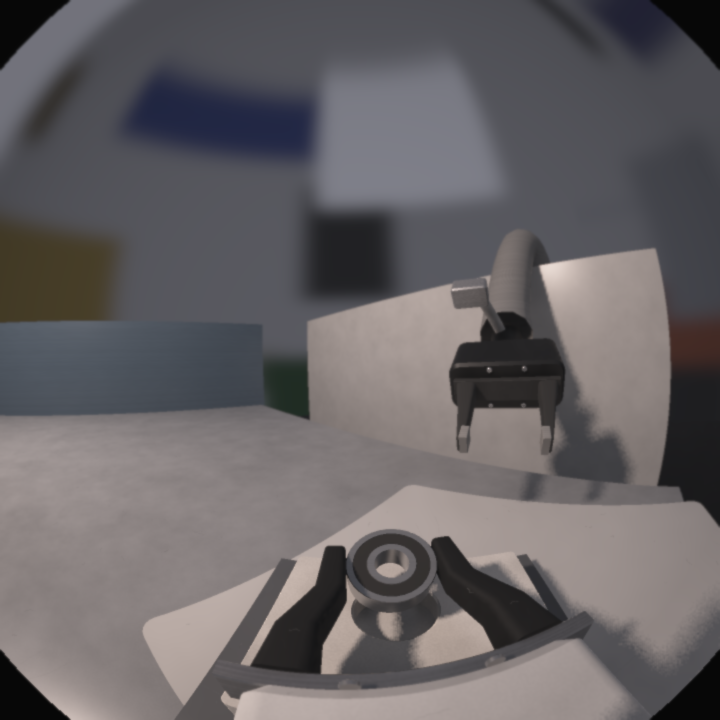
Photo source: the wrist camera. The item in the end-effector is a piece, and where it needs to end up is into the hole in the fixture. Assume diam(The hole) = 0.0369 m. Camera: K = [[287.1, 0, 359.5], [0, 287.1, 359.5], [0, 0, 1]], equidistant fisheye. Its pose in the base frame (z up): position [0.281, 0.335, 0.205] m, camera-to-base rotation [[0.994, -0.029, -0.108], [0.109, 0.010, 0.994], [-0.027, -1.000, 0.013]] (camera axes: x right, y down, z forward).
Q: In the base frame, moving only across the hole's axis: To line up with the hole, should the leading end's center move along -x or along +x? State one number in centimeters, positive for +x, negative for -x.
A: 0.30
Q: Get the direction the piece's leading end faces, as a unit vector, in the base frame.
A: [-0.04, 0.36, -0.93]
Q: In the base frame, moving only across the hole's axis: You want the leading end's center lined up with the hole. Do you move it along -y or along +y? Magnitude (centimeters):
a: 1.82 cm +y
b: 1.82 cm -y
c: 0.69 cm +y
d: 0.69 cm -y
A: d
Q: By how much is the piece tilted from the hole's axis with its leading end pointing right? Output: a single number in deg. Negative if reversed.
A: -3
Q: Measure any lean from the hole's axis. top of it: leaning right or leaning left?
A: right
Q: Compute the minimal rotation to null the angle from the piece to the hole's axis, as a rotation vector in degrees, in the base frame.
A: [-21, -2, 0]
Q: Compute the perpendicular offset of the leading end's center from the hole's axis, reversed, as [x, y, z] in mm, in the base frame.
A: [3.0, -6.9, 0.0]
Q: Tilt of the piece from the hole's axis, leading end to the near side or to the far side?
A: Far side
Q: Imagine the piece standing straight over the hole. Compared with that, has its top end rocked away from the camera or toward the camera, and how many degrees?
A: Toward the camera, 21 degrees.
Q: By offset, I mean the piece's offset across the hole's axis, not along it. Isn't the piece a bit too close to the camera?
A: No
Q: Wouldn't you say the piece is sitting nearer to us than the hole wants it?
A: No
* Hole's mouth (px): (396, 608)
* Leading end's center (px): (390, 575)
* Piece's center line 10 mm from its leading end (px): (391, 565)
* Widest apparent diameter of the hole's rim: 86 px
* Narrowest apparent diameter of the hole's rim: 57 px
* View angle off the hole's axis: 41°
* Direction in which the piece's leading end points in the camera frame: [0.02, 0.94, 0.35]
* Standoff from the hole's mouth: 1.53 cm
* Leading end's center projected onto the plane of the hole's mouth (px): (389, 598)
